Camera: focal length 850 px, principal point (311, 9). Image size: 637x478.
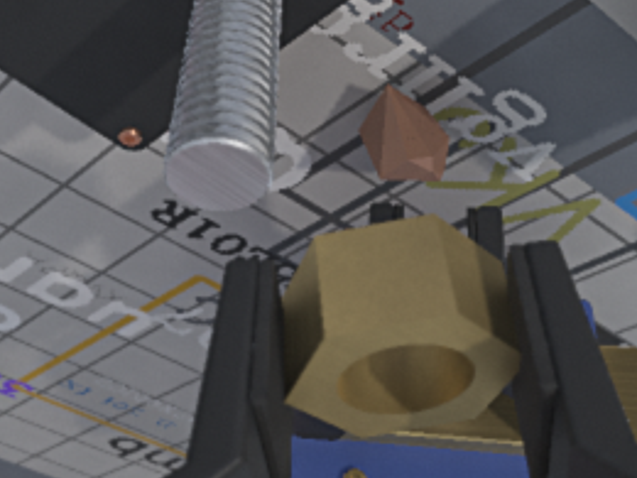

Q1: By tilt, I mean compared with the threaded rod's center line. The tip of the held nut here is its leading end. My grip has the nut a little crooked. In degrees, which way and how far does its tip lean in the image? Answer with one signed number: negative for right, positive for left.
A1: 5°
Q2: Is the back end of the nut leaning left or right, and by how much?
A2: Right, 5°
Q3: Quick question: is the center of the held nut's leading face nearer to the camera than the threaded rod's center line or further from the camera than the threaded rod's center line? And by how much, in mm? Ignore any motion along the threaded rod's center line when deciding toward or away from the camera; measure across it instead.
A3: further, 3.8 mm
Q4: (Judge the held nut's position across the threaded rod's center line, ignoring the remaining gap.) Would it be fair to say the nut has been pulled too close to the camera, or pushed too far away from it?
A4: pushed
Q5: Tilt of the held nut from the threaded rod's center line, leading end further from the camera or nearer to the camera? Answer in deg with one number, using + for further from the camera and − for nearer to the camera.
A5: -1
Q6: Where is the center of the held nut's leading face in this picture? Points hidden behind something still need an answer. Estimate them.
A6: (388, 280)
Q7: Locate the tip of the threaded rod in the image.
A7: (217, 178)
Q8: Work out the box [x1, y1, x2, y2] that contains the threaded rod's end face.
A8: [166, 142, 268, 210]
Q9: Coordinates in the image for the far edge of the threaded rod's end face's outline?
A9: (220, 211)
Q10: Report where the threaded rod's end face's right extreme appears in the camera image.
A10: (269, 178)
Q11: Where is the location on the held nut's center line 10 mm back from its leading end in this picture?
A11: (401, 352)
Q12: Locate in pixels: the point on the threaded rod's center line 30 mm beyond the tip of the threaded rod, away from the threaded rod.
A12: (194, 383)
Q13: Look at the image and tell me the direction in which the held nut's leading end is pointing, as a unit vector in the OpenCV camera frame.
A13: [-0.08, -0.63, 0.77]
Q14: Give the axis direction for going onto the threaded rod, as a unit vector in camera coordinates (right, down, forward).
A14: [0.00, -0.62, 0.79]
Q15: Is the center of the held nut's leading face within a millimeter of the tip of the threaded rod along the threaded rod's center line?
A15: no
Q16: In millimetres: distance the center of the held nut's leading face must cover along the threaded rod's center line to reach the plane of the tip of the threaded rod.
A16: 13.7 mm
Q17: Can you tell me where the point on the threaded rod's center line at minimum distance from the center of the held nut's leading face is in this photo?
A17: (208, 260)
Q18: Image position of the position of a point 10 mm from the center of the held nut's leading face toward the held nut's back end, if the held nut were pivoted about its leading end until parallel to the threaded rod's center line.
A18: (394, 351)
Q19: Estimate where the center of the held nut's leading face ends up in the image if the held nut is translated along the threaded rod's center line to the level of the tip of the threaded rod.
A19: (382, 197)
